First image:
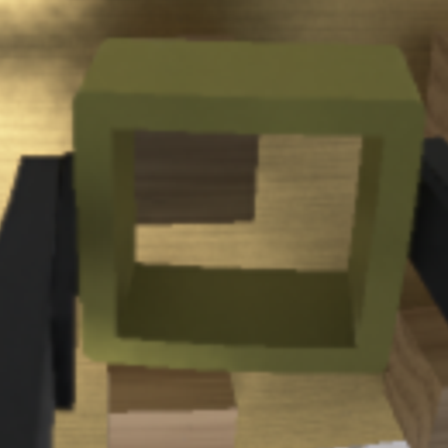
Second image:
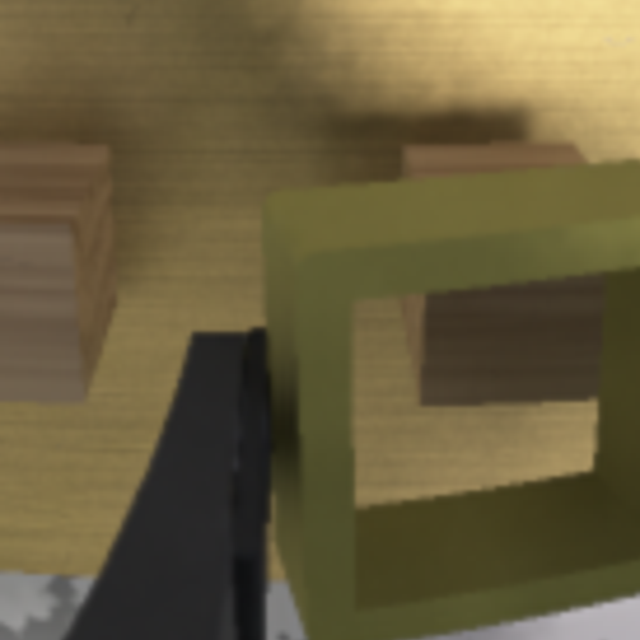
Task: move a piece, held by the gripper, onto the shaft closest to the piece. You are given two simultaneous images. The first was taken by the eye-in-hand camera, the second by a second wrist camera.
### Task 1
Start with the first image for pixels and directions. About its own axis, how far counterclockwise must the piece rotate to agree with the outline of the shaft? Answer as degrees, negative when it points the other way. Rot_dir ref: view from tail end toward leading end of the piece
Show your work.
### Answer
Across its leading end, its midline runs from (102, 169) to (390, 179)
Matched to the shaft, that would run from (102, 167) to (389, 181)
So it's rolled about 1° counterclockwise
Answer: -1
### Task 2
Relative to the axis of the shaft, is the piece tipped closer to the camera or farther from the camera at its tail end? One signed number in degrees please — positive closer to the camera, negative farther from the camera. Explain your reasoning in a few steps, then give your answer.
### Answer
Leading end at (246, 176)
10 mm back along its center line: (243, 229)
If it were straight, that would be at (263, 222)
The difference has a component of 1.4 px farther from the camera
At about 9.4 px/mm, that's 1.4 / 9.4 = 0.1 mm
Its tail end leans asin(0.1 / 10) = 1° that way, so its leading end points closer to the camera
Answer: -1
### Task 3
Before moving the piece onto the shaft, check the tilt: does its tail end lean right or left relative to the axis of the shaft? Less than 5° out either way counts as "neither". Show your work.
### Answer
Leading end at (246, 176)
10 mm back along its center line: (243, 229)
If it were straight, that would be at (263, 222)
The difference has a component of 21.5 px left
At about 11.09 px/mm, that's 21.5 / 11.09 = 1.9 mm
Its tail end leans asin(1.9 / 10) = 11° that way, so its leading end points right
Answer: left
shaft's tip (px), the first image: (184, 159)
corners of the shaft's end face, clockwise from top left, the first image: (109, 89), (262, 87), (253, 222), (109, 225)
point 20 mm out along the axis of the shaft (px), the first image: (206, 250)
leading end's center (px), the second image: (462, 362)
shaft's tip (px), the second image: (523, 317)
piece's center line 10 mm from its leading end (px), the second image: (509, 421)
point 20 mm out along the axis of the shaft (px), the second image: (577, 453)
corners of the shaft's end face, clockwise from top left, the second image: (427, 226), (630, 221), (610, 399), (419, 407)
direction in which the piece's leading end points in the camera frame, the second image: [-0.19, -0.14, 0.97]
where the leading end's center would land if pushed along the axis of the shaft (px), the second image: (452, 325)
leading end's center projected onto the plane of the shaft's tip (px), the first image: (237, 153)
